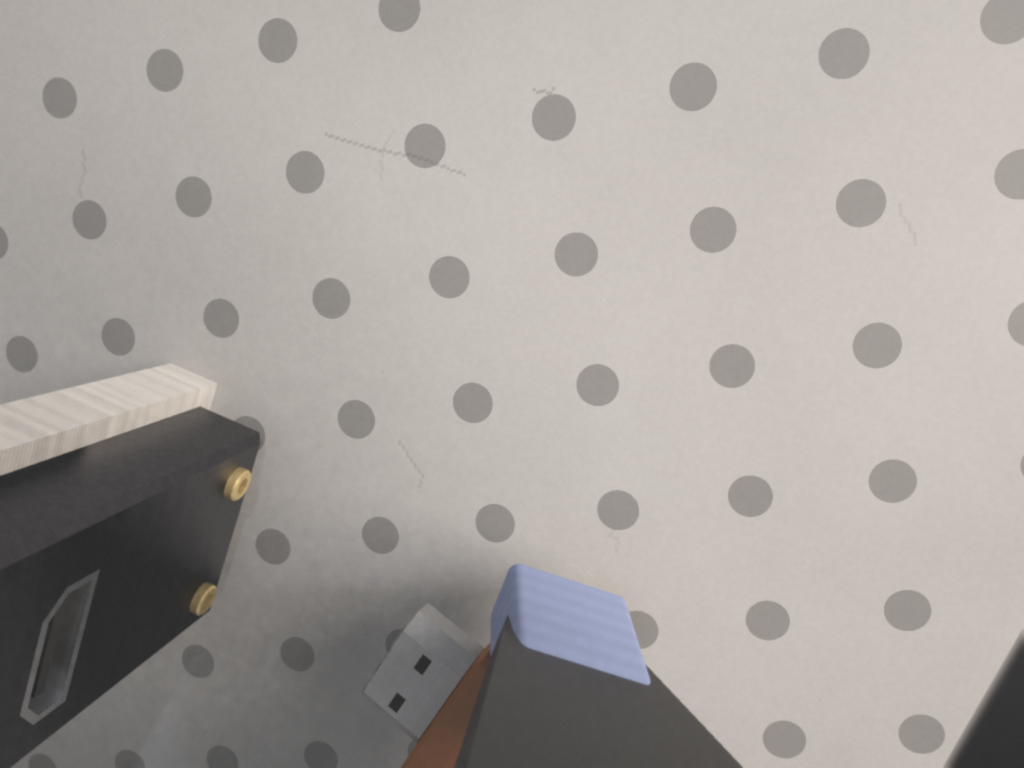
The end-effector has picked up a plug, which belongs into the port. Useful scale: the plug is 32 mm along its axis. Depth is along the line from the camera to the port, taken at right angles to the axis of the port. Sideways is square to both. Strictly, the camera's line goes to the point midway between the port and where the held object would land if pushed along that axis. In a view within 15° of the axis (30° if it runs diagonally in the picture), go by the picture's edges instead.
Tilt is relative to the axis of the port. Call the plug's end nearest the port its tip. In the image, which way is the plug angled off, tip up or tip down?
Tip up
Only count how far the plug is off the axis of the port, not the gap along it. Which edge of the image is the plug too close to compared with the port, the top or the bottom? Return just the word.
top
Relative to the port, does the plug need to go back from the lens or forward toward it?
Forward toward the lens, 14.6 mm.
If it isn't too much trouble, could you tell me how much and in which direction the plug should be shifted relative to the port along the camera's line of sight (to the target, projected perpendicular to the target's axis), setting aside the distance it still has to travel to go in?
14.6 mm toward the camera
